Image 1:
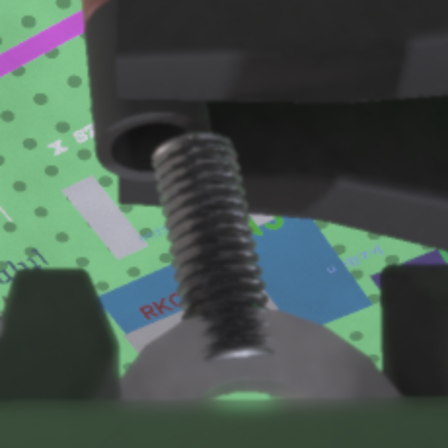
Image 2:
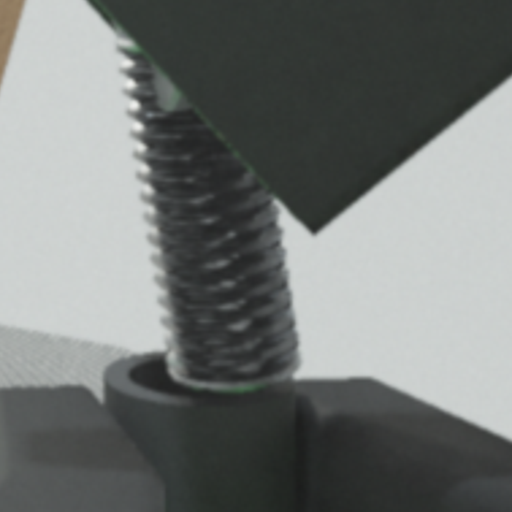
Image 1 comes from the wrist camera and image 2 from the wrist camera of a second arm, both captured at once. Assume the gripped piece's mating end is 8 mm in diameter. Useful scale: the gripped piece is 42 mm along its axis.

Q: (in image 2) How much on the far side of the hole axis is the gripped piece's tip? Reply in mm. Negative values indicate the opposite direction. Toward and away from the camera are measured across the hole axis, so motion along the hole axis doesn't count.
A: -3.1
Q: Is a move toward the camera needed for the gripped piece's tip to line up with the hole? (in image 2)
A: No
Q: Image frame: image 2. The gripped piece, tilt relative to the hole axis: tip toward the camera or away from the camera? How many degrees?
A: Away, 6°
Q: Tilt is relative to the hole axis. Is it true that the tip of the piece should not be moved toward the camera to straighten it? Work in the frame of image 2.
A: No
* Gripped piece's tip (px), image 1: [192, 150]
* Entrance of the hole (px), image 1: [153, 148]
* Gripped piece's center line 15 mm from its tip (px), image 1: [223, 301]
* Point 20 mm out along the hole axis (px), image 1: [179, 338]
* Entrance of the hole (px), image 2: [198, 376]
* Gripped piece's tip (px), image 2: [235, 368]
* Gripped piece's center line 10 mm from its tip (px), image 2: [210, 207]
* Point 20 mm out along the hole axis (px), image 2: [194, 53]
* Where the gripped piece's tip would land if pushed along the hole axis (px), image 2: [235, 393]
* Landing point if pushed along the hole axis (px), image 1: [190, 137]
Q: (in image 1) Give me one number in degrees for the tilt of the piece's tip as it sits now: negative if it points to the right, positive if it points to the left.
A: +2°
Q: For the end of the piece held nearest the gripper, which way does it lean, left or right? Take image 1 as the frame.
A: right
